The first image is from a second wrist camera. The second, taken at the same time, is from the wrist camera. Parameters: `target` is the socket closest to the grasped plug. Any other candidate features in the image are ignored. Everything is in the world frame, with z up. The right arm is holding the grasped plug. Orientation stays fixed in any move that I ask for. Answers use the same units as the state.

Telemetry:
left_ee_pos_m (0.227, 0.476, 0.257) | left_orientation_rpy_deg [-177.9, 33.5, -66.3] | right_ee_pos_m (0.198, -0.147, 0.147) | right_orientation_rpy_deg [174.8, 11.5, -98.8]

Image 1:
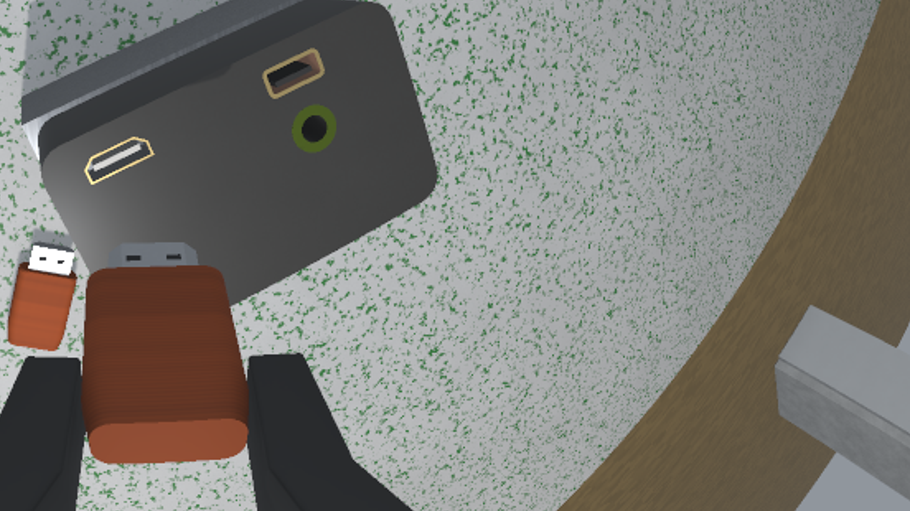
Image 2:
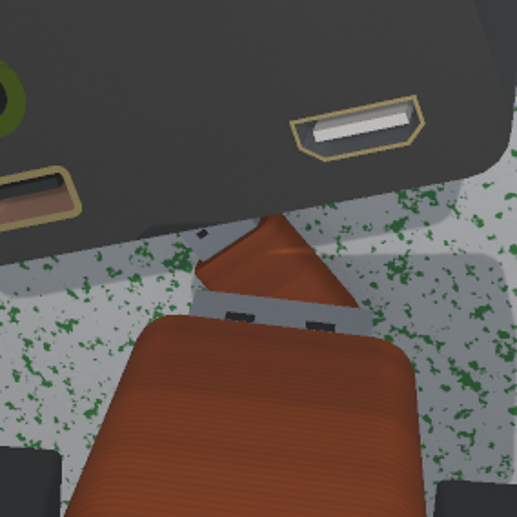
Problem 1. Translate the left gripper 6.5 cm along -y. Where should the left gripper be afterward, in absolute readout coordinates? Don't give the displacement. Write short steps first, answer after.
Now at (0.227, 0.476, 0.257)
Move by (0.000, -0.065, 0.000)
x: 0.227 + 0.000 = 0.227
y: 0.476 - 0.065 = 0.411
z: 0.257 + 0.000 = 0.257
So: (0.227, 0.411, 0.257)
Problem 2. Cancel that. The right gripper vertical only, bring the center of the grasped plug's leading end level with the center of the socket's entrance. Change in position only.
(0.000, 0.000, -0.042)
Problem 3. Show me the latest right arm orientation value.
[174.8, 11.5, -98.8]
